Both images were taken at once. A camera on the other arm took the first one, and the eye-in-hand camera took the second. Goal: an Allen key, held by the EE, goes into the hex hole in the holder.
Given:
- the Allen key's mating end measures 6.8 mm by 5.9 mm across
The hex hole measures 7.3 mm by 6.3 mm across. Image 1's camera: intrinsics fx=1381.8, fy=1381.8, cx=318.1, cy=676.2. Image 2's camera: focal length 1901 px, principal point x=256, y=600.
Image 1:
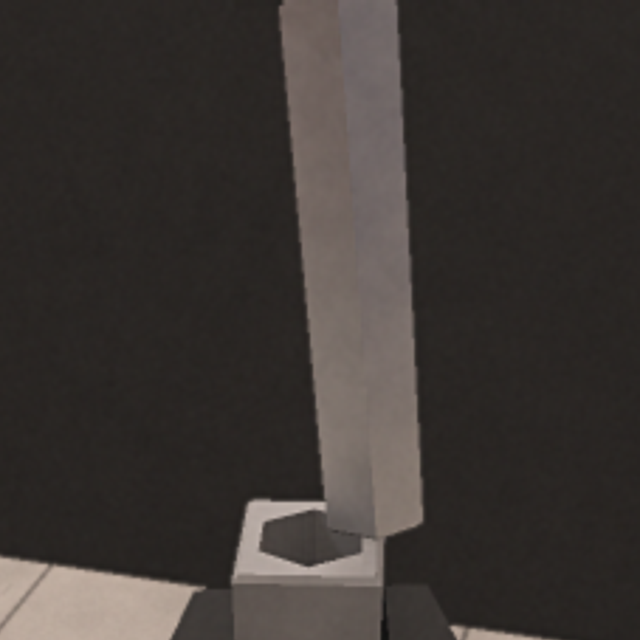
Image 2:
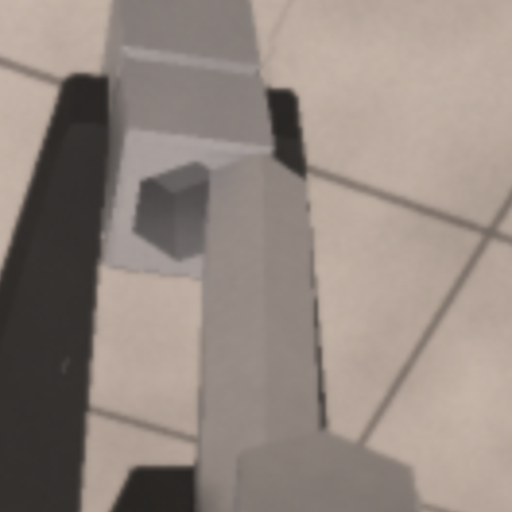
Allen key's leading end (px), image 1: x=374, y=518
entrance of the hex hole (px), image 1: x=311, y=537
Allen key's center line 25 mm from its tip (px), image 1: x=343, y=92
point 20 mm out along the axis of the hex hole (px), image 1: x=307, y=210
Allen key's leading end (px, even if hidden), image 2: x=255, y=198
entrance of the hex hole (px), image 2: x=187, y=212
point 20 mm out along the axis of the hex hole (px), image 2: x=206, y=415
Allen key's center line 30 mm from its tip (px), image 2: x=258, y=502
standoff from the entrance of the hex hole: 0.0004 m
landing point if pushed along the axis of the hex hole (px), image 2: x=255, y=194
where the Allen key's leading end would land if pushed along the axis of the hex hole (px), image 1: x=374, y=523
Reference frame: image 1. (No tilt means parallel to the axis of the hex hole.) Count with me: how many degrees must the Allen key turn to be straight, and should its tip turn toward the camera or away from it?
2.3 degrees, away from the camera.
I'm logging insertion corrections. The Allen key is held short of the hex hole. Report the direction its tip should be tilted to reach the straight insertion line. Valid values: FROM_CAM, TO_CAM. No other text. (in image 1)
FROM_CAM
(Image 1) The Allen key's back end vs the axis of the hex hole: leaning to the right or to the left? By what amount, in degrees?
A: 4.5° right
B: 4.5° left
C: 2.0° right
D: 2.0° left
B
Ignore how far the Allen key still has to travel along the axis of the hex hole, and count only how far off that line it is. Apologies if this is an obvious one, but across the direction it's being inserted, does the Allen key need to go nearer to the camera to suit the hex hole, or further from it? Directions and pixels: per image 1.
nearer
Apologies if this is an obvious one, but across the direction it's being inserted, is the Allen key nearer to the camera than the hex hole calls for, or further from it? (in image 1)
further
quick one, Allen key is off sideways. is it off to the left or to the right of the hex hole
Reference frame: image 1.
to the right
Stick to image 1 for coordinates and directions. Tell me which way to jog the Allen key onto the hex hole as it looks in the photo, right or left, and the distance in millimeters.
Left, 3.9 millimeters
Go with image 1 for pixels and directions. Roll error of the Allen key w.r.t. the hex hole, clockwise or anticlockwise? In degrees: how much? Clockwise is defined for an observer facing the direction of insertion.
anticlockwise, 4.0°
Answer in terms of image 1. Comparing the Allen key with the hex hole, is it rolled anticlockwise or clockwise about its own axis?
anticlockwise
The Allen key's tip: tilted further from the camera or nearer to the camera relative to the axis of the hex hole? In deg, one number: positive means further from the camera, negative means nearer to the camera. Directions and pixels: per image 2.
3.3
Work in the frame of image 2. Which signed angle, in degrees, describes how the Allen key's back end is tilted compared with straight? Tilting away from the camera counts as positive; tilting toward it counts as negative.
-3.3°
